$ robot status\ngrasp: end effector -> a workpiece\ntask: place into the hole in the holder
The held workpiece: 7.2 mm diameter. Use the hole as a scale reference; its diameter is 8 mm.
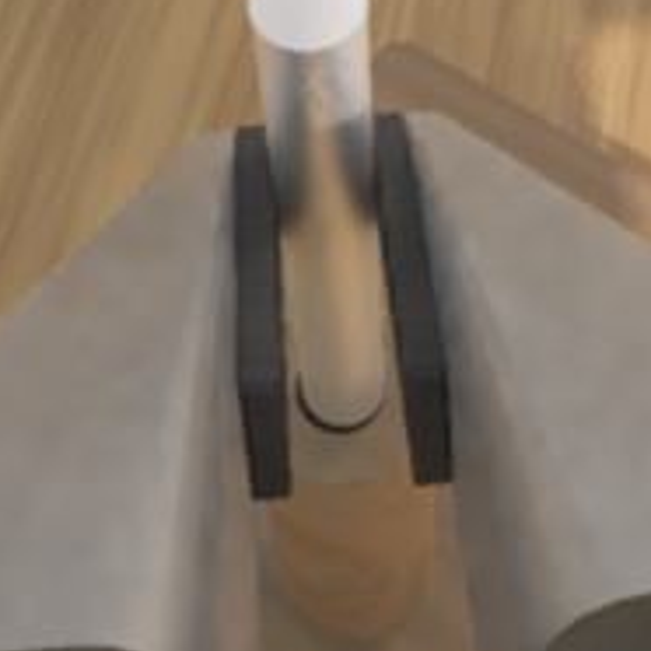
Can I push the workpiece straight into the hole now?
Yes. It's lined up and straight, so slide it straight in.
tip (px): (343, 385)
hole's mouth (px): (340, 389)
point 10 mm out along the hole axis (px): (335, 341)
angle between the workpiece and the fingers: 66°
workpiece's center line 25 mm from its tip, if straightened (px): (331, 253)
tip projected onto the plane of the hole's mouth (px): (343, 390)
